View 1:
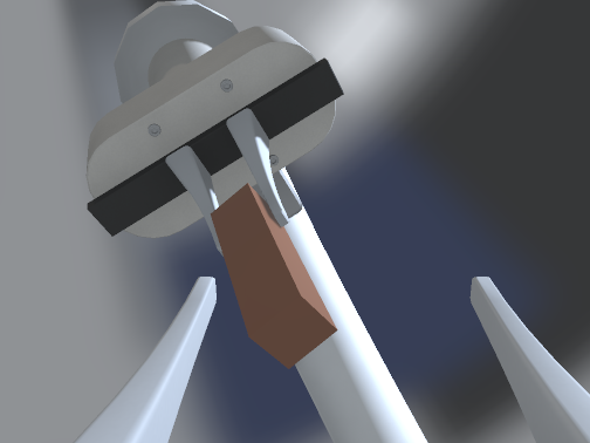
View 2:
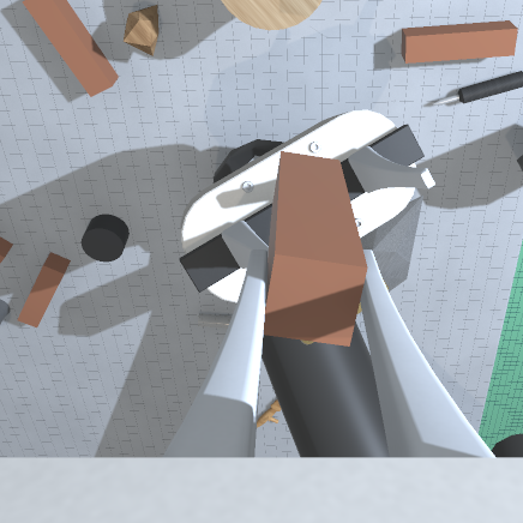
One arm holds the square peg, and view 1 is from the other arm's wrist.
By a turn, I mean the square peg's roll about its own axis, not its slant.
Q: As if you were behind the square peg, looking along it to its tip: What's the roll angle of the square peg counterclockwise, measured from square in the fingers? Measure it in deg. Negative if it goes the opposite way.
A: -9.2
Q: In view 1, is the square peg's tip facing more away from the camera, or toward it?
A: Toward
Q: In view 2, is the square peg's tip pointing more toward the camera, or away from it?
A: Away
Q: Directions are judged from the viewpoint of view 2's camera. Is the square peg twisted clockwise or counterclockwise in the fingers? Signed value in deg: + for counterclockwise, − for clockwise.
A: -9.2
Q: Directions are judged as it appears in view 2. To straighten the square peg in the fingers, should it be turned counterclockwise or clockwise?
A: Counterclockwise
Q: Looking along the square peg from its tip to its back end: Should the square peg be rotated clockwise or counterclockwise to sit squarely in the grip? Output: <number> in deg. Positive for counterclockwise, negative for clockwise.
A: -9.2
